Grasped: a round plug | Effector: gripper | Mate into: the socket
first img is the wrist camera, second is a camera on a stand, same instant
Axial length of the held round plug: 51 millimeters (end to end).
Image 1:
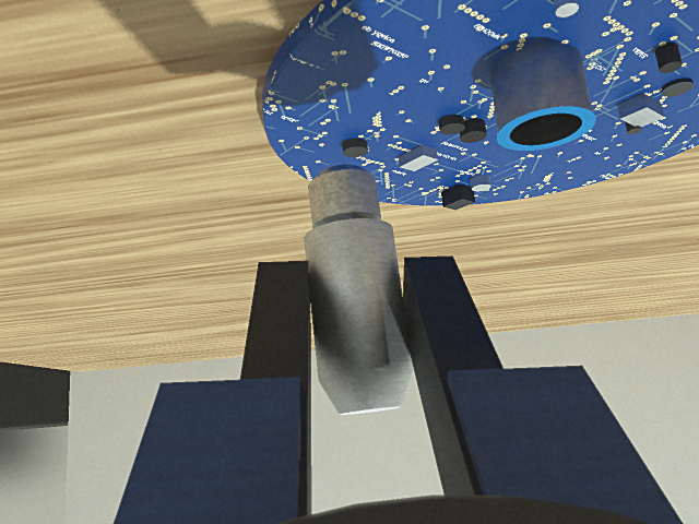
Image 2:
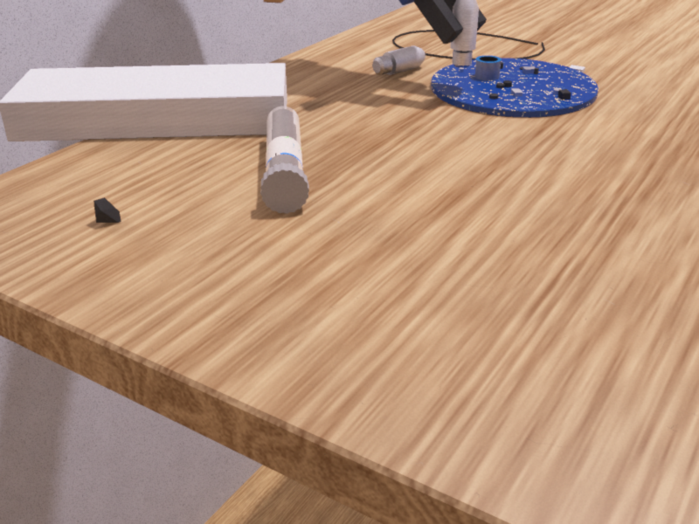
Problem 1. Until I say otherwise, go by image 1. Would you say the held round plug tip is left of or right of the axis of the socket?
Left

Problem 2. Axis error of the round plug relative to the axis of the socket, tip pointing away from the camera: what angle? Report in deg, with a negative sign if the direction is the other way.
1

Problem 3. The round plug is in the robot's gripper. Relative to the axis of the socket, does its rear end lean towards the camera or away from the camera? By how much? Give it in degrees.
Towards, 1°

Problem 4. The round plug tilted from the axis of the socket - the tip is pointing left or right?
Left

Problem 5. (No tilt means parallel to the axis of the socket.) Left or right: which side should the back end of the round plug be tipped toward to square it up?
Left
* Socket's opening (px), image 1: (545, 129)
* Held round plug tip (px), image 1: (340, 174)
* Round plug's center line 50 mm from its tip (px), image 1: (369, 404)
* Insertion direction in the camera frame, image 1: [-0.08, -0.96, 0.25]
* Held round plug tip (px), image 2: (461, 66)
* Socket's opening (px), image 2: (488, 59)
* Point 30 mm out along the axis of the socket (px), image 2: (491, 21)
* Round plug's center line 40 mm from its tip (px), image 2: (465, 13)
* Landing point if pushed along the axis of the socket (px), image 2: (461, 73)
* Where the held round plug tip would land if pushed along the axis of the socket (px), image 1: (339, 151)

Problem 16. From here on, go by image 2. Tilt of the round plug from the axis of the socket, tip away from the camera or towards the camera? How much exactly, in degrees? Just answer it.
Towards, 3°

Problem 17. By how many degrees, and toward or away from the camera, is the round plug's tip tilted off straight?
3 degrees, toward the camera.
